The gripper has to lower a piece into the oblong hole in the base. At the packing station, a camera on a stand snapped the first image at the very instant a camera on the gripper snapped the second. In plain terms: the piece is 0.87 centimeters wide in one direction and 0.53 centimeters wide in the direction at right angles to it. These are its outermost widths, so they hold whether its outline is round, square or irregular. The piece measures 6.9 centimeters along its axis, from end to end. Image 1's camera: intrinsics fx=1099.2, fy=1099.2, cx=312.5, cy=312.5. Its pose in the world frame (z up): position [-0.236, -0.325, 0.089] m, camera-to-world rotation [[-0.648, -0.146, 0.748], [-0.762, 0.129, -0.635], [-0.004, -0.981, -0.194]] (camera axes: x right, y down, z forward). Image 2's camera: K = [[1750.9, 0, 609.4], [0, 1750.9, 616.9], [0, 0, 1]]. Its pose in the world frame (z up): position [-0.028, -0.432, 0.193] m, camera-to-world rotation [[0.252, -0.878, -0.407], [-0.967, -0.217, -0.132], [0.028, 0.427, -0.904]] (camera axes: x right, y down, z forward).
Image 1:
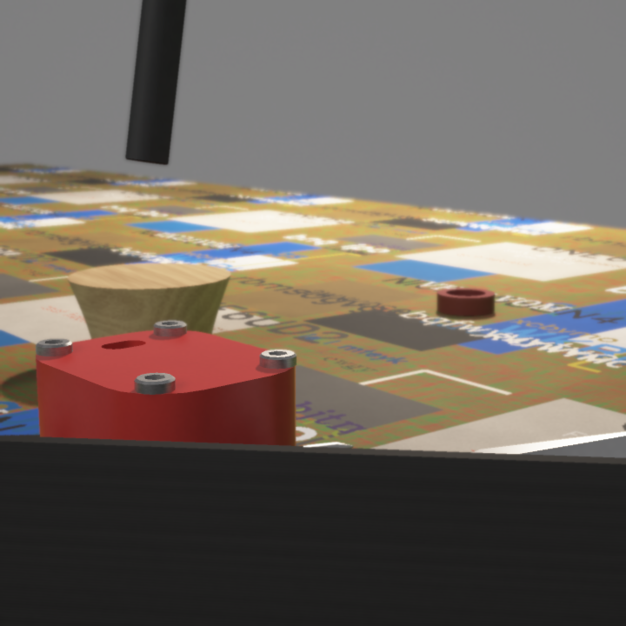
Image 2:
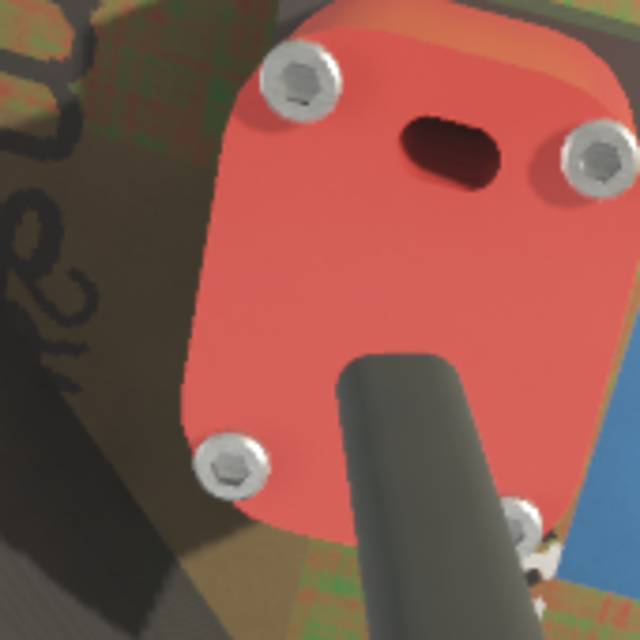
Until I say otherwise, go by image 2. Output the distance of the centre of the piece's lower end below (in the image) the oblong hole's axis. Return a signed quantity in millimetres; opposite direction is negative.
9.3
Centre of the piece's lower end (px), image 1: (146, 162)
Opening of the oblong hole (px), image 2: (448, 154)
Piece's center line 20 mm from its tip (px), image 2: (425, 506)
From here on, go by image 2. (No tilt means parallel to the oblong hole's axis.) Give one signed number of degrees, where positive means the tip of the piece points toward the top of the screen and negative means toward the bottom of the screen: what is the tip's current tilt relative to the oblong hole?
3
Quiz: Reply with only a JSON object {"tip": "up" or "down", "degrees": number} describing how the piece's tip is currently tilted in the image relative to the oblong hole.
{"tip": "up", "degrees": 3}
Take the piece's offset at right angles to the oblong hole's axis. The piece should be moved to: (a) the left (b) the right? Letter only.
b
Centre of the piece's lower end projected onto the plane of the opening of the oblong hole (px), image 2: (431, 264)
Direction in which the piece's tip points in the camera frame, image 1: [-0.12, 0.99, 0.09]
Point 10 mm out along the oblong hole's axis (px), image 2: (441, 177)
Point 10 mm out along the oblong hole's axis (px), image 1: (121, 292)
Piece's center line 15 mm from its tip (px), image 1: (156, 77)
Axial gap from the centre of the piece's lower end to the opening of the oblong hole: 34.8 mm
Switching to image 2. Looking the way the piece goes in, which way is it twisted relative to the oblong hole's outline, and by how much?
Counterclockwise, 12°
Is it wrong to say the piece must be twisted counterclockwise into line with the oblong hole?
Yes
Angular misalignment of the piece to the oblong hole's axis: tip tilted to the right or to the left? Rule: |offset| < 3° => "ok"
Left
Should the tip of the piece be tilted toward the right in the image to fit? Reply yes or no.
yes
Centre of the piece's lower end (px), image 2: (398, 388)
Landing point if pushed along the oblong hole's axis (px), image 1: (153, 352)
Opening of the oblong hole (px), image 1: (123, 344)
